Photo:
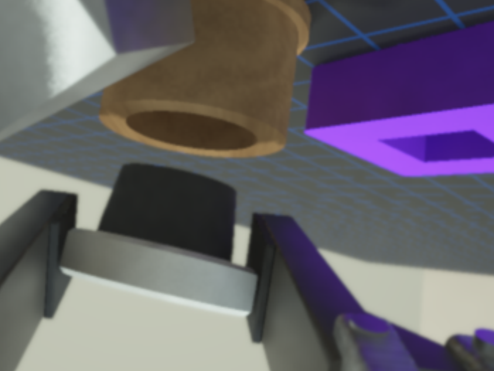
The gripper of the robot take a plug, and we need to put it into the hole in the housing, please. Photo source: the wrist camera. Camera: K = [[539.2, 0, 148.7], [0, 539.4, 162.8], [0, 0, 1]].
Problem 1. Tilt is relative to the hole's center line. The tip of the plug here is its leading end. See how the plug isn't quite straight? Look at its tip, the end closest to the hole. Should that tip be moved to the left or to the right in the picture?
Left
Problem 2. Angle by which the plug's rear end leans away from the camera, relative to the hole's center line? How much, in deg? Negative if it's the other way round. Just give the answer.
0
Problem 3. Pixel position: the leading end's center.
(178, 180)
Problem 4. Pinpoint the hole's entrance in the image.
(190, 132)
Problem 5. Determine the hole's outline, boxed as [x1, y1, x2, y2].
[125, 110, 257, 150]
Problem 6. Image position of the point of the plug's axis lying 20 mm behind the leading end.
(157, 274)
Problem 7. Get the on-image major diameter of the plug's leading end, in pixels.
117 px
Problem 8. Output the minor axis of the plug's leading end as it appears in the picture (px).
20 px
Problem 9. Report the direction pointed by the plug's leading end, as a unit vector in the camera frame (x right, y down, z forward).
[0.23, -0.96, 0.19]
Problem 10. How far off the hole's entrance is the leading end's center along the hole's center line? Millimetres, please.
11.3 mm
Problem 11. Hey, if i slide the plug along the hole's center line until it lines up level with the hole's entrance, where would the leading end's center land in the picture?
(186, 129)
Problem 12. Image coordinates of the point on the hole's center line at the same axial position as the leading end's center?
(182, 182)
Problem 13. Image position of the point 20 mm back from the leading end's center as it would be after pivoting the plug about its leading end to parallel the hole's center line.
(163, 275)
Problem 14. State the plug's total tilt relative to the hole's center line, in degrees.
4°
